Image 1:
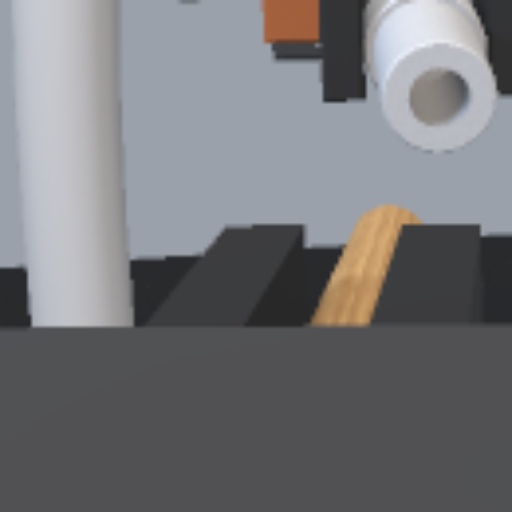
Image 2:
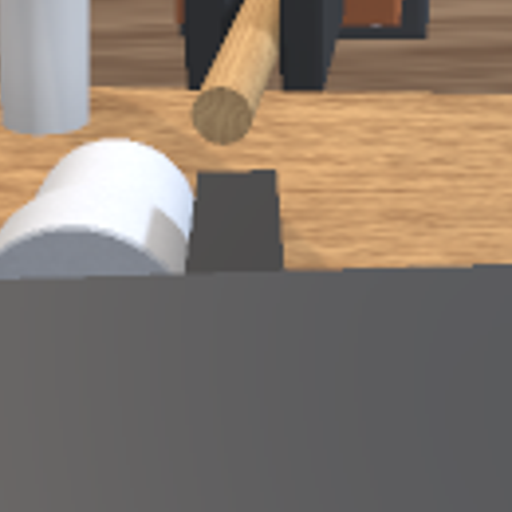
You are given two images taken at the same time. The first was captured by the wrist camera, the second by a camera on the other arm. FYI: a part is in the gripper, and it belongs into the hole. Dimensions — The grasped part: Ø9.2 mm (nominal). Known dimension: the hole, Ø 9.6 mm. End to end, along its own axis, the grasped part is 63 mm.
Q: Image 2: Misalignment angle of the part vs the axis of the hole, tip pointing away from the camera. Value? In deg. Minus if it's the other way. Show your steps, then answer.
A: Tip at (221, 116)
50 mm back along its center line: (263, 21)
If it were straight, that would be at (226, 61)
The difference has a component of 48.1 px towards the camera
At about 5.49 px/mm, that's 48.1 / 5.49 = 8.8 mm
Its rear end leans asin(8.8 / 50) = 10° that way, so its tip points away from the camera
So: +10
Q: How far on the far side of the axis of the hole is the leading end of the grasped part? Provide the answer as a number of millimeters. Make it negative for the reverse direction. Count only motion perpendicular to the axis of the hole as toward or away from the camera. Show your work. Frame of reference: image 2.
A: Image 2: tip at (221, 116), hole at (116, 217)
Image 1: tip at (389, 243), hole at (439, 98)
Let g be the gap along the axis, d the offset away from image 2's camera, and s the offset to the right in image 2
s ≈ 10.7 mm
In image 2 it looks 19.0 mm out along the axis: 0.27 g - 0.96 d + 0.11 s = 19.0
In image 1 it looks 14.8 mm out along the axis: 0.31 g + 0.95 d - 0.03 s = 14.8
Solving: g = 56.8 mm, d = -2.6 mm
So: -2.6
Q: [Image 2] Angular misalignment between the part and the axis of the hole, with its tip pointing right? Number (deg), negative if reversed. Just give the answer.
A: -6
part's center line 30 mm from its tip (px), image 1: (364, 317)
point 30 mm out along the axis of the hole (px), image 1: (459, 162)
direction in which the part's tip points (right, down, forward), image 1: [0.01, -0.21, 0.98]
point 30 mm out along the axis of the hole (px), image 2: (135, 157)
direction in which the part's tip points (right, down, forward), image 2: [-0.15, 0.34, -0.93]
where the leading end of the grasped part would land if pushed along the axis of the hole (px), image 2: (213, 216)
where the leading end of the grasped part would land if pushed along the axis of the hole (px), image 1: (368, 101)
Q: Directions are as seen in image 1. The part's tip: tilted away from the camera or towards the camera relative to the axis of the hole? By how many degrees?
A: away, 10°
